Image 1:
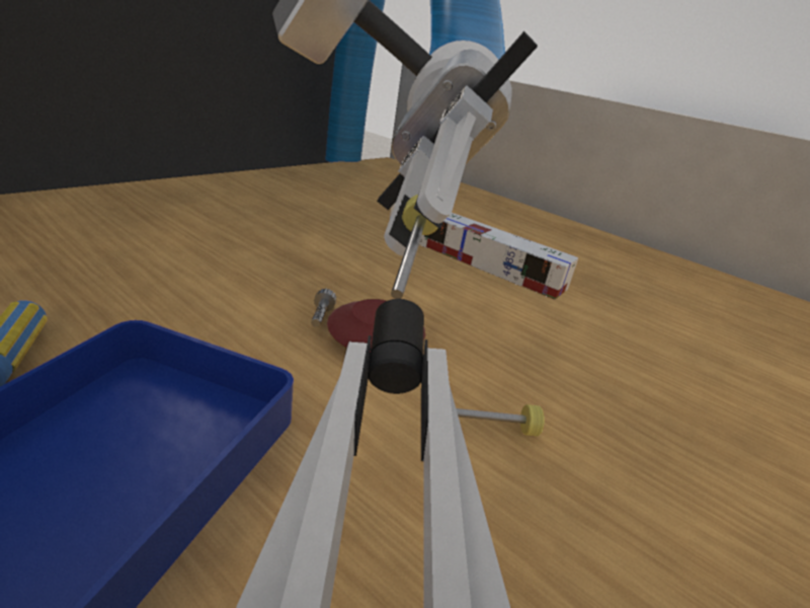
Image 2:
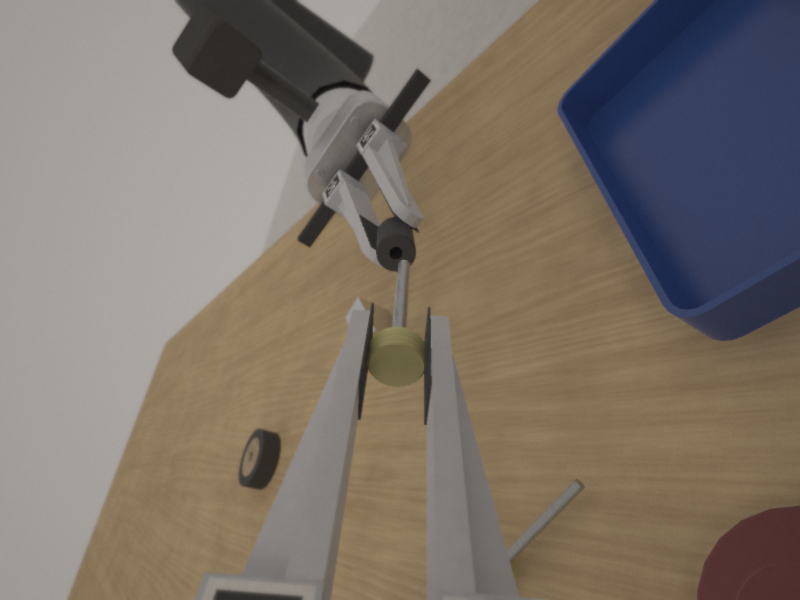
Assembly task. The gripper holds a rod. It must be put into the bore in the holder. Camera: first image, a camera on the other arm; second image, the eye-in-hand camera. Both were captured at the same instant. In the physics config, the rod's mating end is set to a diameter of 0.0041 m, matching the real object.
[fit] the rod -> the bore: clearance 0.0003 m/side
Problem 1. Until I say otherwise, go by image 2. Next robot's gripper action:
Swing the rod's back end 4° right and 7° towards the camera, pivoting on its tip. Move the rod 2.5 mm left. Then slide it straight in.
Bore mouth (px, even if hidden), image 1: (399, 315)
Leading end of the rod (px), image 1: (396, 294)
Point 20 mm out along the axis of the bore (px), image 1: (402, 273)
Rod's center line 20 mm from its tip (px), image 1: (408, 258)
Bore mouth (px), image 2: (396, 253)
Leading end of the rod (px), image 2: (404, 265)
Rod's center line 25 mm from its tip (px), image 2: (401, 304)
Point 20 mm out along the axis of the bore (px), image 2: (397, 273)
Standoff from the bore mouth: 11.8 mm
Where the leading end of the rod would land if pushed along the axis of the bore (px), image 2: (402, 253)
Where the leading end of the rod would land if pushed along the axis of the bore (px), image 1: (394, 320)
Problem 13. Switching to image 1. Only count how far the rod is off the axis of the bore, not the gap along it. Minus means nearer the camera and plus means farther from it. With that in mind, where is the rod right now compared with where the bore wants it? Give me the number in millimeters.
+2.0 mm
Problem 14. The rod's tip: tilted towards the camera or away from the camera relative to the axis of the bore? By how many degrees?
1° towards
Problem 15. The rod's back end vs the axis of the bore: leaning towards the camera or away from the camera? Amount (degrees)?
1° away
